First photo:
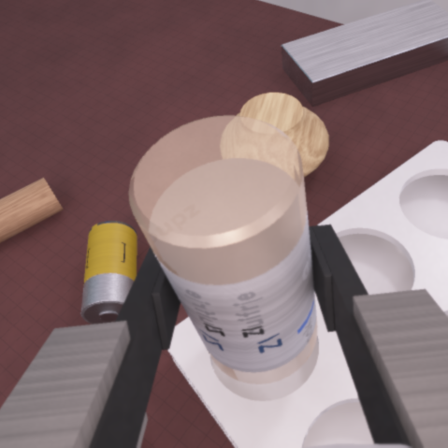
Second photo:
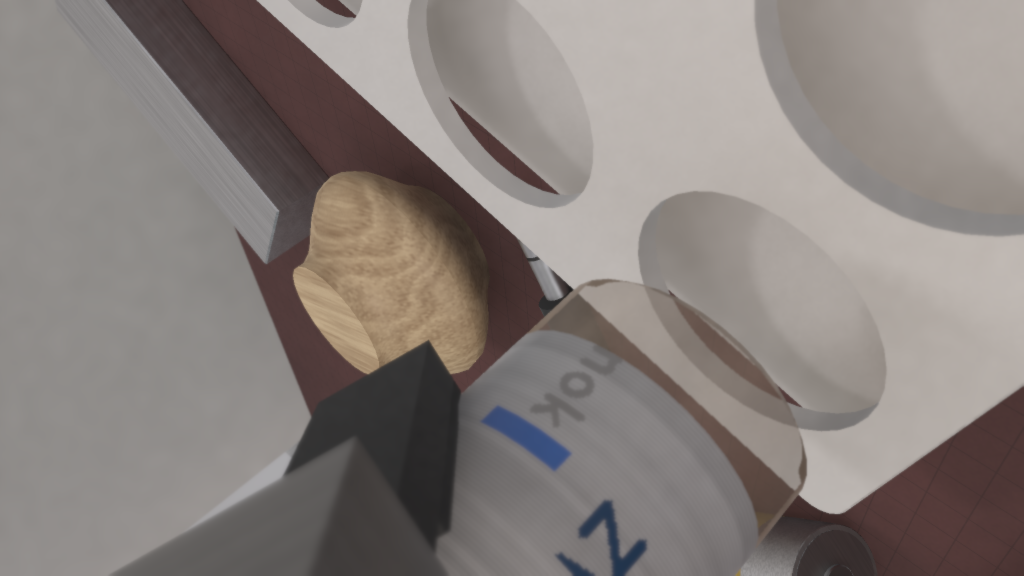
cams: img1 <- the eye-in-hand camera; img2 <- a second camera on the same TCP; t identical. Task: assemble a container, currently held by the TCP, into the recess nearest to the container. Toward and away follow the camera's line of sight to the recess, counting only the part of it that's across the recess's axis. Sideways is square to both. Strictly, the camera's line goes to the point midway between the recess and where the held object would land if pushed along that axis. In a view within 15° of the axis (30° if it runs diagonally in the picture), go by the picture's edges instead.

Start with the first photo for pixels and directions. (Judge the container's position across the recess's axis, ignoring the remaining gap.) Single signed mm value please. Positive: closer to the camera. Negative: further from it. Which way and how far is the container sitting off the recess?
2.6
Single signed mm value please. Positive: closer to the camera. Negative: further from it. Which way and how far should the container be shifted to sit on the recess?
-2.6
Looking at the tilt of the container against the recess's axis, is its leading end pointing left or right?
right
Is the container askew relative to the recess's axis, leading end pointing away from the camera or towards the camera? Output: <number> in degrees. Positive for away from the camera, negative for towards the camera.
0
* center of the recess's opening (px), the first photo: (263, 345)
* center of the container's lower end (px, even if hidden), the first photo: (261, 330)
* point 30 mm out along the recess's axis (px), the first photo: (257, 313)
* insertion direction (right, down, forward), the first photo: [0.09, 0.62, 0.78]
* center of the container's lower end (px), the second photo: (682, 388)
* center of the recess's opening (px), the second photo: (750, 316)
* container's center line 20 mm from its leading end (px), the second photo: (600, 477)
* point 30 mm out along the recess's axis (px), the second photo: (634, 428)
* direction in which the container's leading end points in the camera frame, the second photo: [0.67, -0.60, 0.43]
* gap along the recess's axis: 2.04 cm
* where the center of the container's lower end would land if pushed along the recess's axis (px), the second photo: (760, 313)
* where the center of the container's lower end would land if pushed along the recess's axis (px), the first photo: (265, 350)
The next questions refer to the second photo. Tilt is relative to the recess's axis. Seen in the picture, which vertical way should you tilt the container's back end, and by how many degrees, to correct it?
Up, 3°
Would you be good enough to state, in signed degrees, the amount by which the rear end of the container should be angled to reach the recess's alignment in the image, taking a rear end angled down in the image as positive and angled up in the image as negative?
-3°
